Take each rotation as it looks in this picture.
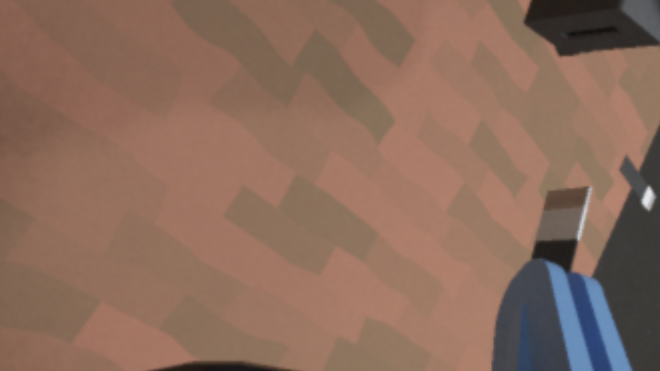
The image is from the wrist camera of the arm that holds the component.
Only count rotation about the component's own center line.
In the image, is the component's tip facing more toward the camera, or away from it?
Away

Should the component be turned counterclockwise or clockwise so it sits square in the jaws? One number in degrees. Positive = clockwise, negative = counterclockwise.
-24

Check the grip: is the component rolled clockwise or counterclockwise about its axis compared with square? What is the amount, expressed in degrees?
24 degrees clockwise
